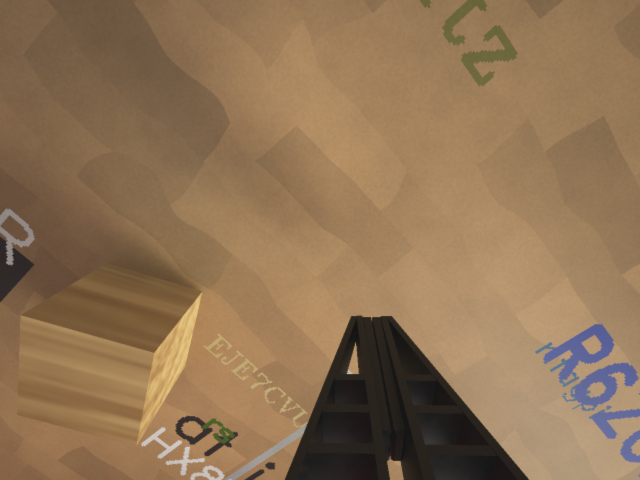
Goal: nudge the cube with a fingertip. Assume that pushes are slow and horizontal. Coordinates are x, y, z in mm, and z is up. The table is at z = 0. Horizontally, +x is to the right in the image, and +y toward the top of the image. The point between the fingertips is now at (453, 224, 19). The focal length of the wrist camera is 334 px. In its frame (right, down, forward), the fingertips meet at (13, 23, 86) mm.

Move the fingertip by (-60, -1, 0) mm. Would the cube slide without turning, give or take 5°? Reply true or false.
false
